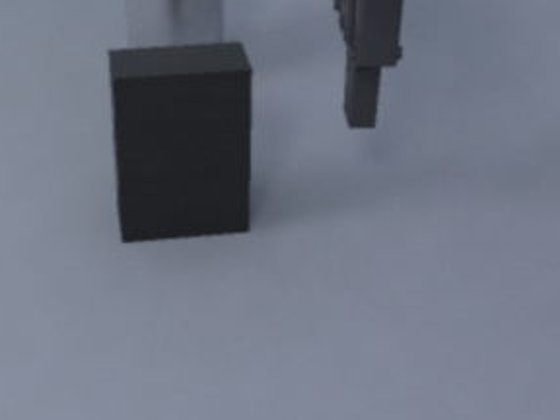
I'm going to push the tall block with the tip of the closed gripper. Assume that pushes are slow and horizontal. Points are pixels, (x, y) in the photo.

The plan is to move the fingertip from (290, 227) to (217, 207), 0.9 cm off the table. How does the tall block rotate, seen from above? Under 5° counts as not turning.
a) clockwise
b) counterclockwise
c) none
b
